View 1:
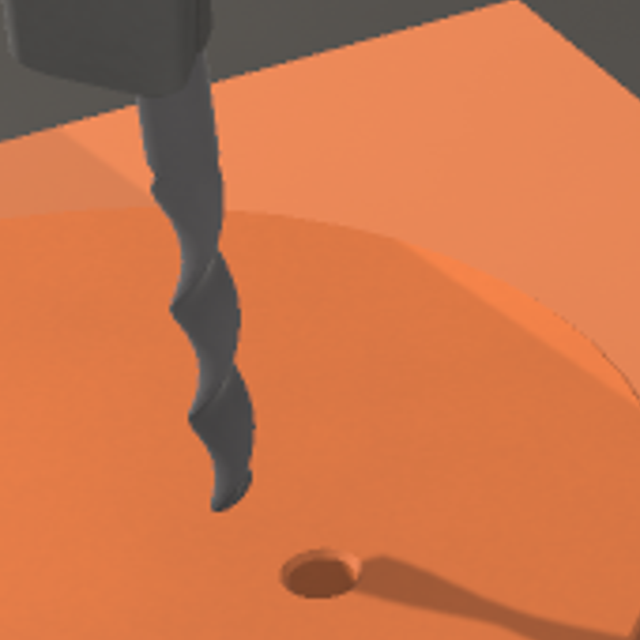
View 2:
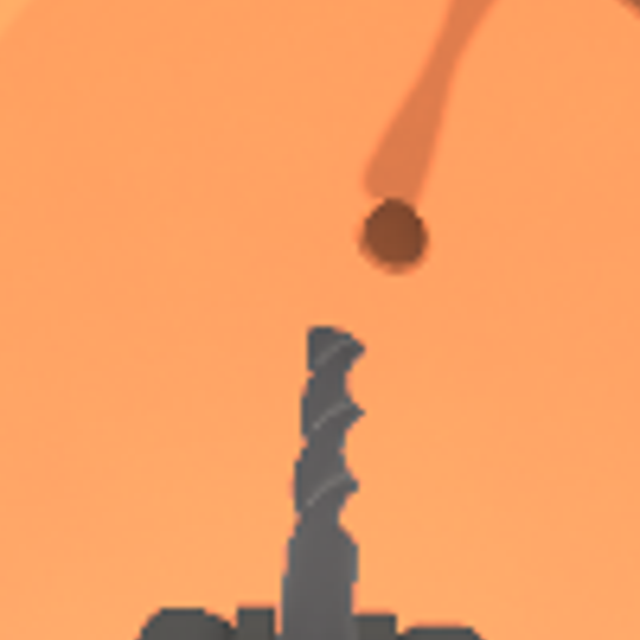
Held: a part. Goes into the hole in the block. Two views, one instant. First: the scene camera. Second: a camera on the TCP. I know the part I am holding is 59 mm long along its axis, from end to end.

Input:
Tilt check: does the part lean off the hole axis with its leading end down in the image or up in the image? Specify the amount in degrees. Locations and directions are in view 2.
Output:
down, 4 degrees

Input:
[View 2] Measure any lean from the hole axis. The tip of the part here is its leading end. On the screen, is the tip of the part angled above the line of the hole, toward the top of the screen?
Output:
No

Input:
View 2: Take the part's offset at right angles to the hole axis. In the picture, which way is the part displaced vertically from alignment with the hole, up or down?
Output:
Down

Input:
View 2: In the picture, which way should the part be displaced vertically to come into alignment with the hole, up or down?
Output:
Up

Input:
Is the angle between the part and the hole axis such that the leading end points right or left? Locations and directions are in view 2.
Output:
left

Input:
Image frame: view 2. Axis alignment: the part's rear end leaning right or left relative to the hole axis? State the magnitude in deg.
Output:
right, 15 degrees
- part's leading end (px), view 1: x=231, y=490
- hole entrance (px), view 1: x=321, y=573
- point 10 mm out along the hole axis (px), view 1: x=308, y=455
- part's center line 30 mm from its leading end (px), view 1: x=187, y=186
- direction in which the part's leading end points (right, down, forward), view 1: [-0.11, 0.55, 0.83]
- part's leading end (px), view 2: x=336, y=341
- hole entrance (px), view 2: x=393, y=236
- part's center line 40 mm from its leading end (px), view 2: x=317, y=611
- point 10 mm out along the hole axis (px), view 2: x=354, y=296
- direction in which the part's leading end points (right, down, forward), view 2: [0.05, -0.59, 0.81]
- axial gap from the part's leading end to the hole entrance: 4.4 mm
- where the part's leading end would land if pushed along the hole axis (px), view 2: x=354, y=315
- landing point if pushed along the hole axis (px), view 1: x=238, y=541

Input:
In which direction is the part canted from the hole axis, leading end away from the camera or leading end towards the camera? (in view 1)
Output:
away

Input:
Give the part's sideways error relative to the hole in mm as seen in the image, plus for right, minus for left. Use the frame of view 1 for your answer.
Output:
-5.4 mm
